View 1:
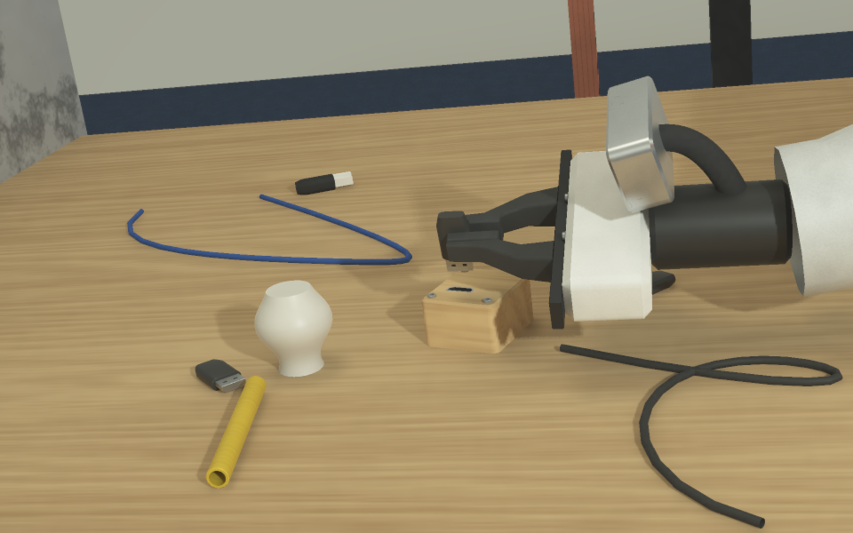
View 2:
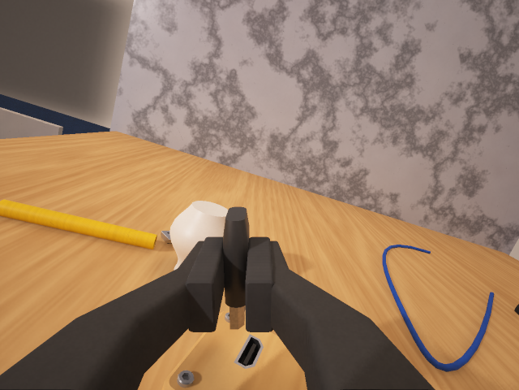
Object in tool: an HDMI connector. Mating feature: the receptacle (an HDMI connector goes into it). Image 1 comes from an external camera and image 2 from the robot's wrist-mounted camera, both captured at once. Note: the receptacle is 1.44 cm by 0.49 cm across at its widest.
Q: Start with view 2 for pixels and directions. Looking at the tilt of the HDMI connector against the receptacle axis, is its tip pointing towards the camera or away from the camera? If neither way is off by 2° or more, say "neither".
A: away

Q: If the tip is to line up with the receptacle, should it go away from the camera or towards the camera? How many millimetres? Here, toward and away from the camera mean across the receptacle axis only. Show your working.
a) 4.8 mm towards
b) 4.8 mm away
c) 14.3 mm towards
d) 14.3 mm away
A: View 2: tip at (238, 315), receptacle at (250, 351)
View 1: tip at (460, 268), receptacle at (460, 289)
Let g be the gap along the axis, d the offset away from view 2's camera, and s the offset to the right in view 2
s ≈ -8.3 mm
In view 2 it looks 8.5 mm out along the axis: 0.76 g + 0.65 d + 0.03 s = 8.5
In view 1 it looks 1.4 mm across the axis (right is positive): -0.93 d + 0.37 s = 1.4
Solving: g = 15.6 mm, d = -4.8 mm
Answer: b

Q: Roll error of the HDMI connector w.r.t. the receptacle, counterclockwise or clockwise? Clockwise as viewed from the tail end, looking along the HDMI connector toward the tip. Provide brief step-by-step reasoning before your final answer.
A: Across its tip, its midline runs from (231, 315) to (245, 315)
Matched to the receptacle, that would run from (232, 314) to (244, 317)
So it's rolled about 19° counterclockwise
Answer: counterclockwise

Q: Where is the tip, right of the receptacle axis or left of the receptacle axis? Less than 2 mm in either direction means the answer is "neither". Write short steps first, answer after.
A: Tip at (238, 315), receptacle at (250, 351)
Gap along the axis ≈ 15.6 mm
Pushed straight in, it lands at (226, 352)
Its miss has a component of 23.2 px left
Scale that way ≈ 2.8 px/mm
Offset = 23.2 / 2.8 = 8.3 mm
Answer: left

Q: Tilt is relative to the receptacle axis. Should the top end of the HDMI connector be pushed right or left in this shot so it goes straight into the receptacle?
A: Right.

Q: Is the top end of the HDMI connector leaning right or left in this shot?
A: Left.
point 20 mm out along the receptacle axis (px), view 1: (456, 255)
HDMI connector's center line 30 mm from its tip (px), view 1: (452, 224)
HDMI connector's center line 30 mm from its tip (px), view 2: (236, 233)
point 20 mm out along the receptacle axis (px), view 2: (267, 306)
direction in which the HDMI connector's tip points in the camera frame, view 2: [0.00, 0.97, 0.25]
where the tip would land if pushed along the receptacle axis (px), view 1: (463, 295)

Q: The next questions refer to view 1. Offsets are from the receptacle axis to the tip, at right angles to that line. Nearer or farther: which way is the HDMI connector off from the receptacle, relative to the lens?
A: Nearer

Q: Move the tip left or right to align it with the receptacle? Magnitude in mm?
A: left, 1.4 mm

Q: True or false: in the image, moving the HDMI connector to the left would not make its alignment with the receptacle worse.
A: True
